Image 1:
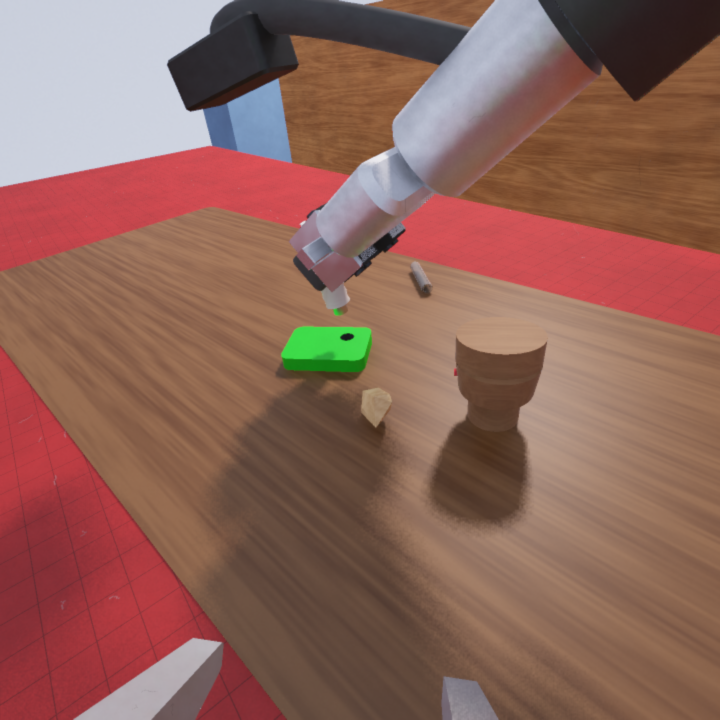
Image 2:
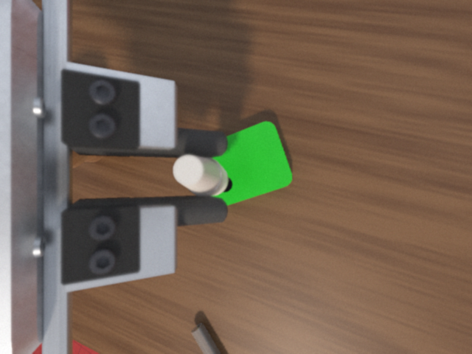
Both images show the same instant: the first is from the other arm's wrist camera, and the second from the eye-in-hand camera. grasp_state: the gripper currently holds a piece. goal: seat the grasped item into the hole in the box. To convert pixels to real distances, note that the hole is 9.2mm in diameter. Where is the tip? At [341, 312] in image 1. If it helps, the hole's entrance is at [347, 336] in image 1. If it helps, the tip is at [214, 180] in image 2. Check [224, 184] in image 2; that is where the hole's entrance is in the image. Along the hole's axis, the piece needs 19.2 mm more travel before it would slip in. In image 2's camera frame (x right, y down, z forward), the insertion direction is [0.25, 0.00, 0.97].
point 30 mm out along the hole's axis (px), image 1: [341, 294]
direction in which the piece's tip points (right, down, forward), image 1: [0.30, 0.81, 0.50]
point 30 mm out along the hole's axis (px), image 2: [205, 186]
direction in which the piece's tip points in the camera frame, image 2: [0.03, 0.06, 1.00]
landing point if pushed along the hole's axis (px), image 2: [225, 179]
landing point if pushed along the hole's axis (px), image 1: [344, 338]
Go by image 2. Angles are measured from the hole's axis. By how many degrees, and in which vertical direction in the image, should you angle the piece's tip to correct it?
3° up
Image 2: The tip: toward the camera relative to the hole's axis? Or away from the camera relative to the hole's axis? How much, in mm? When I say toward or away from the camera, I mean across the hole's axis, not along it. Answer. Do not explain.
toward, 0.4 mm
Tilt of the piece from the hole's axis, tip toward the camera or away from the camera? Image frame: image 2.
away
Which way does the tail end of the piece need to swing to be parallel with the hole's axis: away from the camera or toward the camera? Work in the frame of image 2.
away
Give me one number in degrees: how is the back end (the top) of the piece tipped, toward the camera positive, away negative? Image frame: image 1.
-4°
